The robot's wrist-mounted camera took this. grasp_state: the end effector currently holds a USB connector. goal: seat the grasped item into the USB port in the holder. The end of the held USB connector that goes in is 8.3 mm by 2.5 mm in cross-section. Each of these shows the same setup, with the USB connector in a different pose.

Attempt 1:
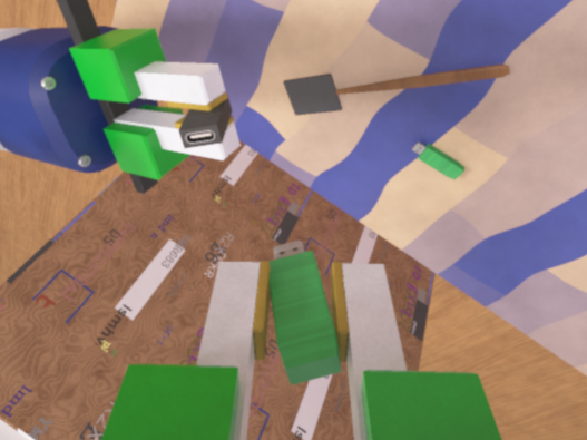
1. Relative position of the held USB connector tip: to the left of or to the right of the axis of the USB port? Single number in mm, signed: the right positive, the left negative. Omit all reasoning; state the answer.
31.7

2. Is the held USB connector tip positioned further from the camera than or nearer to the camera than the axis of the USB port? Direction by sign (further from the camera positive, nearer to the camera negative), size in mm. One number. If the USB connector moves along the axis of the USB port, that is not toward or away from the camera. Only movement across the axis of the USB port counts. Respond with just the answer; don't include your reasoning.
13.2
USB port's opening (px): (200, 137)

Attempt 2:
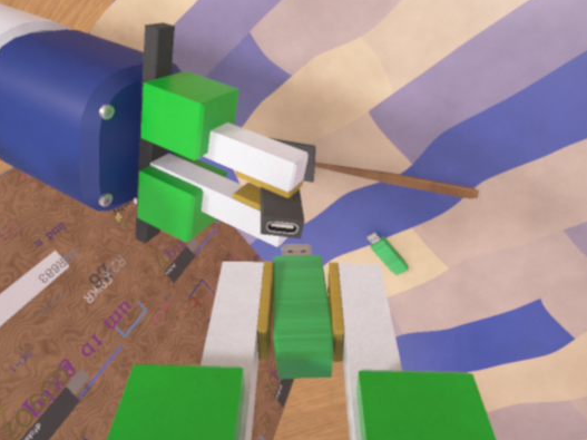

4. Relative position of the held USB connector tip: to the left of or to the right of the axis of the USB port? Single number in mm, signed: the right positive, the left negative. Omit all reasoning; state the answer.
3.5
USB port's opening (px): (282, 227)

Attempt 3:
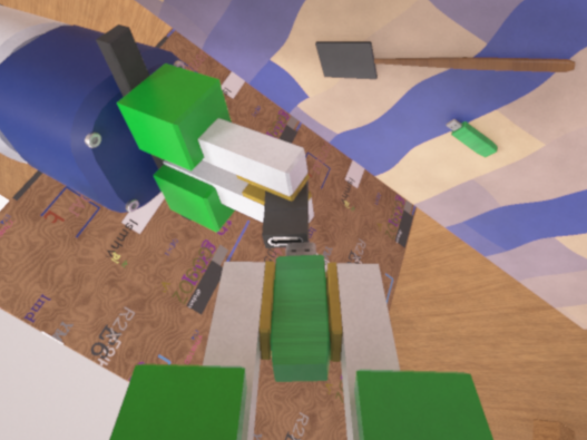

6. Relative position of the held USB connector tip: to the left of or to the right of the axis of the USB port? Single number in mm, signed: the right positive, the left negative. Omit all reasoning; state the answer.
4.2

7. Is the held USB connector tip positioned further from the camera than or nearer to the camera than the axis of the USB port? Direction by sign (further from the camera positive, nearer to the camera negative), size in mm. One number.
1.3
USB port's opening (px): (285, 241)

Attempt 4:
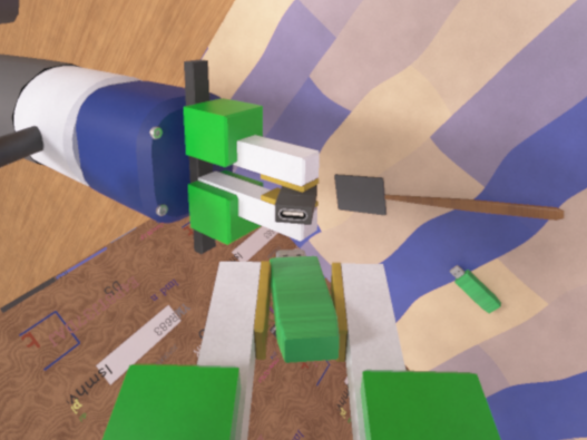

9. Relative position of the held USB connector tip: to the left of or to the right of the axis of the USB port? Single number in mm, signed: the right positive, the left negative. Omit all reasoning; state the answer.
2.5

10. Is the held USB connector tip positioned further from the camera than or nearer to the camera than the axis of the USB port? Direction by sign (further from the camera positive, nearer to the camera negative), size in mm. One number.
-0.6
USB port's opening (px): (292, 214)

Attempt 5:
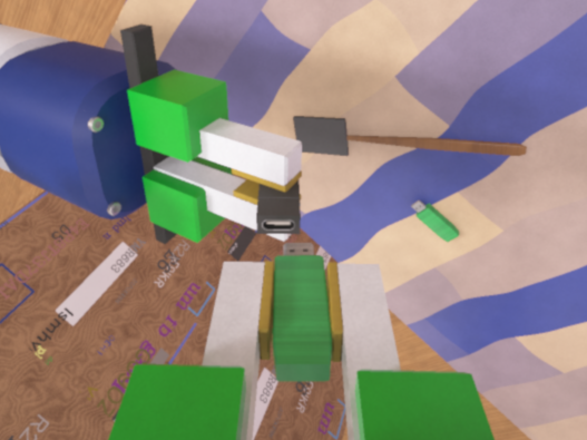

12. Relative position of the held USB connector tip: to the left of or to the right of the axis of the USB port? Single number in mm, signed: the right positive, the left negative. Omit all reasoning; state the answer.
5.6

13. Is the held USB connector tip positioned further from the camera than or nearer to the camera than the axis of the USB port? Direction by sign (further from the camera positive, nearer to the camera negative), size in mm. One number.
3.7
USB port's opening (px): (278, 225)

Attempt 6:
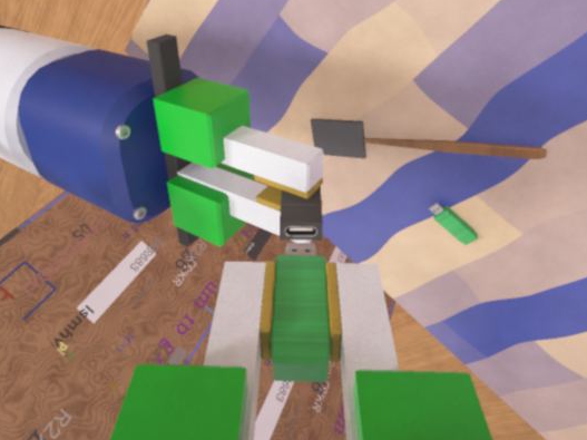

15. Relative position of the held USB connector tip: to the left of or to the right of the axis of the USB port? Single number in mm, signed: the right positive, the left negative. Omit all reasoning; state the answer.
0.0

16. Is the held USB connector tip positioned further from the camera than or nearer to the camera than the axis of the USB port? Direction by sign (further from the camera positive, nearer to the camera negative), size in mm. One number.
0.0
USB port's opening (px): (301, 231)

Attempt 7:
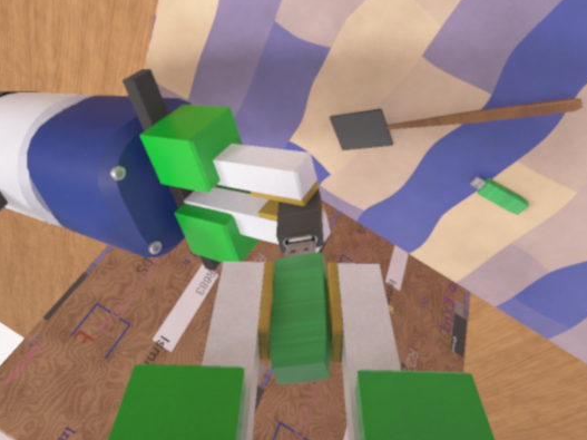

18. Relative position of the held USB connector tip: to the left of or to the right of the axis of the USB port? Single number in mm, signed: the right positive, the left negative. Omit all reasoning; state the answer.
0.2

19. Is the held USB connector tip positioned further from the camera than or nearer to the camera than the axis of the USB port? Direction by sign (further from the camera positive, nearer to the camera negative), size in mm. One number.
0.2
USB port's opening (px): (300, 241)

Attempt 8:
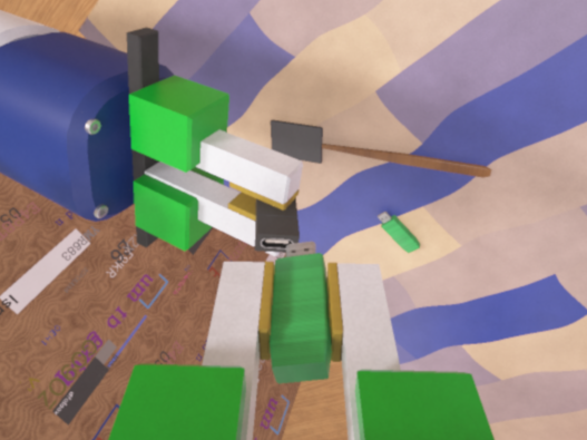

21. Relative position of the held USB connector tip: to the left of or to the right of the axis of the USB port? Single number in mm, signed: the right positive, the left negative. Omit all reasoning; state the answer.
6.8

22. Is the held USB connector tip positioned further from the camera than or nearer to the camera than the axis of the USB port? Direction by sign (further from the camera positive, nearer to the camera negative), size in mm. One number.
-2.2
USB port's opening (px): (276, 243)
